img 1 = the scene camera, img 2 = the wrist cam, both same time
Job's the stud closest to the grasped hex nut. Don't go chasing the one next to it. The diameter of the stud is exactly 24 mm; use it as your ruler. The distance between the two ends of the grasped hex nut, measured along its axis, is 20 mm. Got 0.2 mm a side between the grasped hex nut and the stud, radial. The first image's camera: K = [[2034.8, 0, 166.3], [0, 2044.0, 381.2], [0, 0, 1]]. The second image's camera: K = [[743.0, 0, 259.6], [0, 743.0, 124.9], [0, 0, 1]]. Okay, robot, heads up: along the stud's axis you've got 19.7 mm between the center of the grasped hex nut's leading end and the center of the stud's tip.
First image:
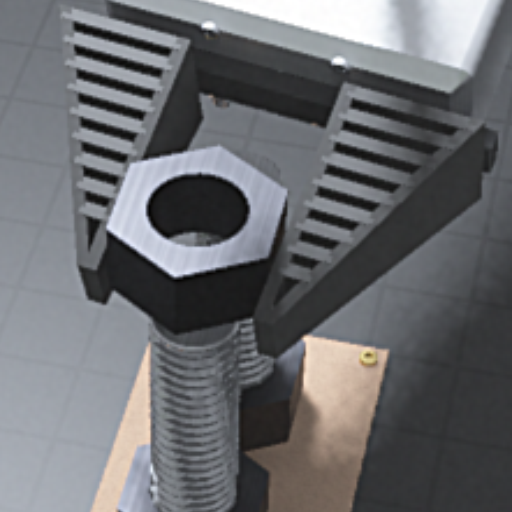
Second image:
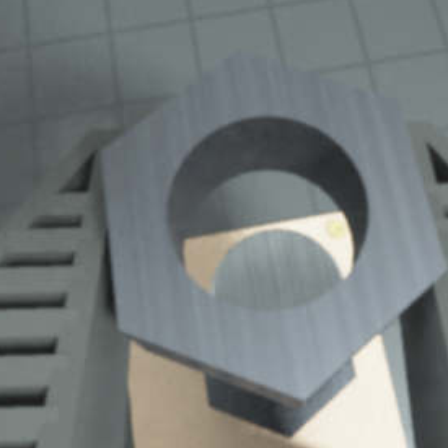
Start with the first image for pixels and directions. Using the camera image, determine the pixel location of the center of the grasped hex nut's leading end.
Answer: (197, 269)
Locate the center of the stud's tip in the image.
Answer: (194, 314)
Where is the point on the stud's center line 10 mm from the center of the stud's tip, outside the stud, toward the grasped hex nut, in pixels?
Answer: (194, 287)
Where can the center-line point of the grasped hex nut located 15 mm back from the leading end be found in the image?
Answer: (197, 225)
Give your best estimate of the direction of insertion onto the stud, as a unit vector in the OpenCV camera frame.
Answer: [0.01, 0.64, 0.76]
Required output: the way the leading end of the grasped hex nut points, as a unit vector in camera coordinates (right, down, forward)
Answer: [0.01, 0.64, 0.76]
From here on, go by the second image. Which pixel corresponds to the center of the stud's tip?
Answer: (278, 293)
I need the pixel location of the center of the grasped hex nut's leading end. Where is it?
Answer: (267, 249)
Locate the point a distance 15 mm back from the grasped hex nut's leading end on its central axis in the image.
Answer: (267, 220)
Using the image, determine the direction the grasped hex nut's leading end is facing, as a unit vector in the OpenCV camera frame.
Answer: [0.01, 0.40, 0.92]
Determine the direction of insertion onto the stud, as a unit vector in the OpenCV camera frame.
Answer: [0.01, 0.40, 0.92]
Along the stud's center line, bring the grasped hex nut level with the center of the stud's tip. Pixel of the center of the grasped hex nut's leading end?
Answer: (268, 277)
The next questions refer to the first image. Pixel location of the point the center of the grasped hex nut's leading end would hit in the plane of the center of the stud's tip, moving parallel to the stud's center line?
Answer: (197, 323)
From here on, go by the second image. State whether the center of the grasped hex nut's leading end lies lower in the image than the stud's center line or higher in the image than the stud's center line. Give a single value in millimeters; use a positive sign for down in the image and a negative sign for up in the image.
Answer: -2.7
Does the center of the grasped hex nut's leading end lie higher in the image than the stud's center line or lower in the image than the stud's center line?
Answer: Higher
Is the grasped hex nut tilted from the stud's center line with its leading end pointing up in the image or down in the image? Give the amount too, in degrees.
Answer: 0.0 degrees
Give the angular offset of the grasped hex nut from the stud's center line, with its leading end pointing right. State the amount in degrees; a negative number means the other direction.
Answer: 0.0
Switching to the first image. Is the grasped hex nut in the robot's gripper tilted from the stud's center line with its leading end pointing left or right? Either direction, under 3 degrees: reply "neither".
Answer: neither
